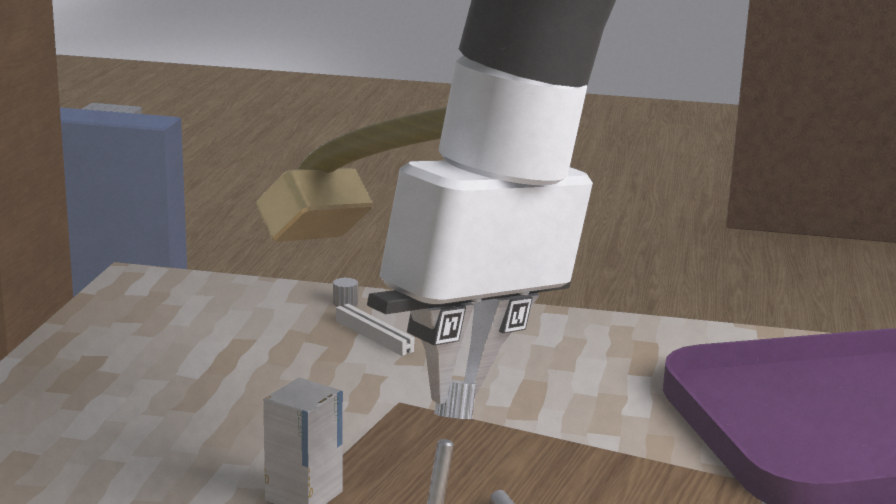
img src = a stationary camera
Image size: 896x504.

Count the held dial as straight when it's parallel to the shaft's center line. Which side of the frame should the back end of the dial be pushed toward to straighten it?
Right
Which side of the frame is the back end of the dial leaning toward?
Left
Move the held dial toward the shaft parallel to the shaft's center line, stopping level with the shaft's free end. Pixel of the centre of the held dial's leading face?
x=449, y=440
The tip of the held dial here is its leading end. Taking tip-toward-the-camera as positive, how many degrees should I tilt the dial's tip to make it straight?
-10 degrees
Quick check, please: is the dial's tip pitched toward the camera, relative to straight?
Yes
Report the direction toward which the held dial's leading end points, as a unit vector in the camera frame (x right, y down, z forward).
[-0.12, 0.99, -0.02]
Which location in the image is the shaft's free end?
x=446, y=440
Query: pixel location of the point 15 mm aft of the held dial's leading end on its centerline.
x=457, y=384
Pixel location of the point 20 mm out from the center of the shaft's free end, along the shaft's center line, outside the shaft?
x=453, y=399
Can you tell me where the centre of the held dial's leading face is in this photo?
x=453, y=416
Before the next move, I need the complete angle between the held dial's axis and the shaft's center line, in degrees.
10 deg
